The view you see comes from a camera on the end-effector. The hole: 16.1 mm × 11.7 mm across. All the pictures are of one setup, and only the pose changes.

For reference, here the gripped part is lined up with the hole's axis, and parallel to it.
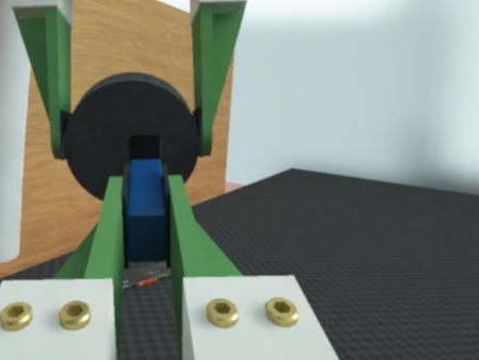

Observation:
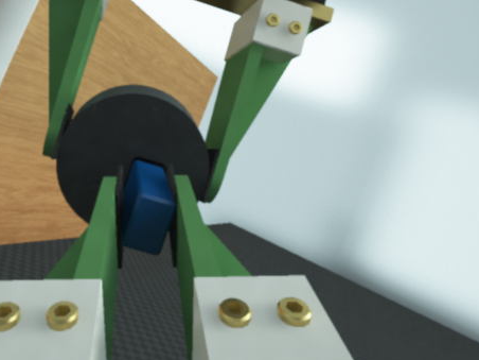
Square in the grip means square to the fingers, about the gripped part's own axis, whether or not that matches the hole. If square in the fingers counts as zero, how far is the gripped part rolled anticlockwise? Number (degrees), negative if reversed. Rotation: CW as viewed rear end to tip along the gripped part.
-19
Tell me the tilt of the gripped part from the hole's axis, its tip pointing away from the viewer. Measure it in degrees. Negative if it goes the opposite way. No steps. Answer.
+6
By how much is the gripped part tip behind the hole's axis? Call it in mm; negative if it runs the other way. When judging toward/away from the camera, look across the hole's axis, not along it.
-0.2
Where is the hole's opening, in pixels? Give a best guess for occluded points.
(143, 182)
